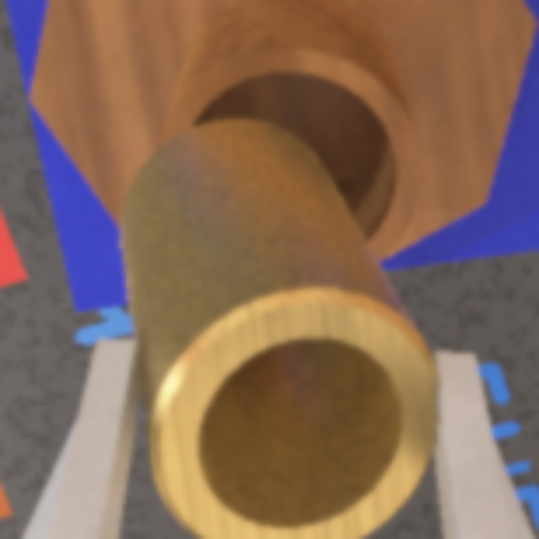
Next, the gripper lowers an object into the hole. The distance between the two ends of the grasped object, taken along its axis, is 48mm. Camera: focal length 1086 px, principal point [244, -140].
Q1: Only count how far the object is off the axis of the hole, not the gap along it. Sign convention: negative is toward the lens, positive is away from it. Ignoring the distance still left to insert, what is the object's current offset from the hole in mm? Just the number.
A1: 3.2
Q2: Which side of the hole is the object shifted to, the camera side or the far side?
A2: The far side, 3.2 mm.
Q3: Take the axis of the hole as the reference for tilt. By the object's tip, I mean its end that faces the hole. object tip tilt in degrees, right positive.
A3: -13
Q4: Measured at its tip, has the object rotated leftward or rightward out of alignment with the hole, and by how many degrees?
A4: Leftward, 13°
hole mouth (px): [288, 173]
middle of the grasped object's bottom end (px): [229, 222]
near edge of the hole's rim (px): [296, 71]
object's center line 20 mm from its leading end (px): [254, 294]
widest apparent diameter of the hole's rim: 216 px
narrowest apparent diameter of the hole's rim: 199 px
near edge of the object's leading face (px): [235, 118]
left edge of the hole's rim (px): [181, 164]
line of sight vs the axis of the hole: 27°
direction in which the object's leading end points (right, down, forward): [-0.18, -0.16, 0.97]
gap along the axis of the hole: 10.9 mm
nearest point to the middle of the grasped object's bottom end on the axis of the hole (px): [288, 207]
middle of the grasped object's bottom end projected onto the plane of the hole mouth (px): [233, 187]
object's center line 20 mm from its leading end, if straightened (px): [220, 298]
